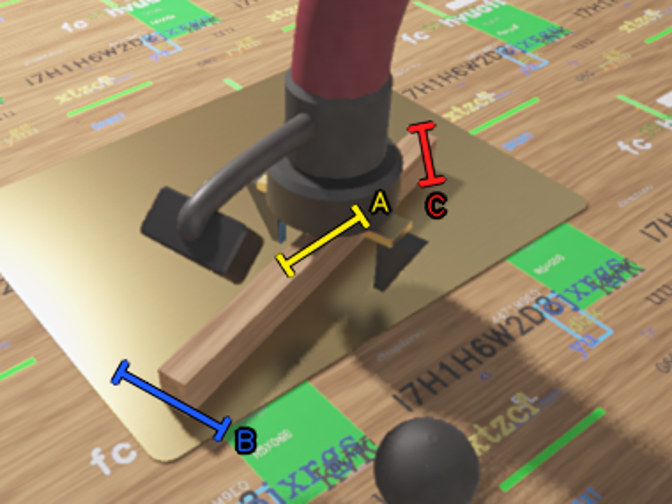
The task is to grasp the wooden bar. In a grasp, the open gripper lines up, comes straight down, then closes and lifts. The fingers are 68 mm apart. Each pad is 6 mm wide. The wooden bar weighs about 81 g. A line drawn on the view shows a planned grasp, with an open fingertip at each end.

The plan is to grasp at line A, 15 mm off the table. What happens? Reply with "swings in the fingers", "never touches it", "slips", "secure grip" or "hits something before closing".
hits something before closing
